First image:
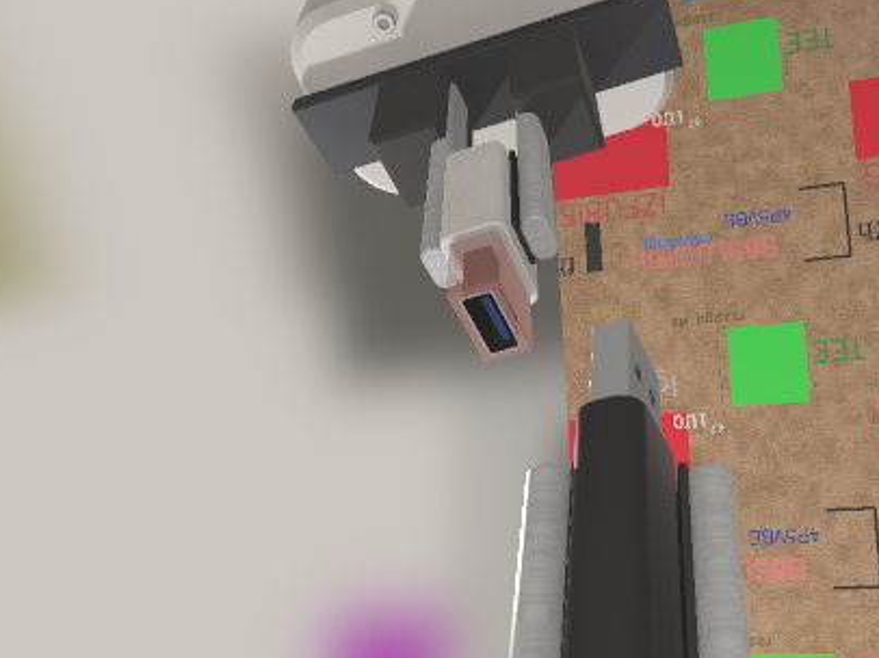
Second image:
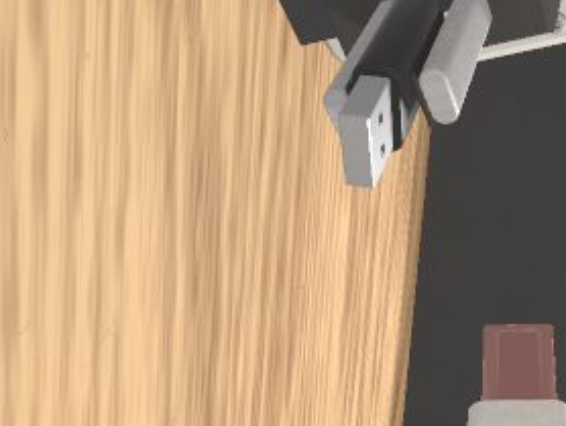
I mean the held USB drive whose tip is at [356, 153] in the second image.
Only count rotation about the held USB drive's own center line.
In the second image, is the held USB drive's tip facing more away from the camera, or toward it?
Toward

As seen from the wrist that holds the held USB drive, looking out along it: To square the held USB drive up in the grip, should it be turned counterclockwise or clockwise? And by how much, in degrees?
Clockwise, 19°
